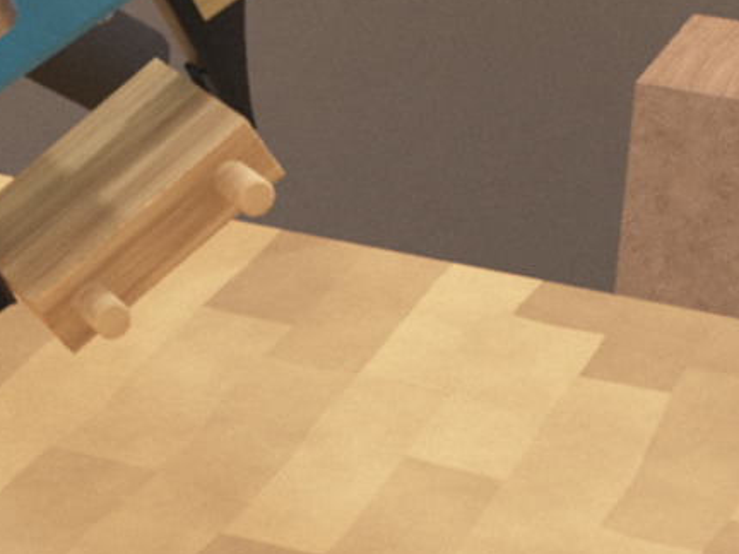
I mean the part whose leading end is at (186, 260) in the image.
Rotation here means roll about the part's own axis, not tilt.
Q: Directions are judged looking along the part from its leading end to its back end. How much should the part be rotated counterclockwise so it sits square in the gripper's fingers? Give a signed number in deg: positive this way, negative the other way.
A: -5
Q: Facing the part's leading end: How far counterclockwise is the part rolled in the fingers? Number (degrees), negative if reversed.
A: 5
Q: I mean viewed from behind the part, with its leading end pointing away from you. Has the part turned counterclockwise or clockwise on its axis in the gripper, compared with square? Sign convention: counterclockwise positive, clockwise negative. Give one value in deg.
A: -5
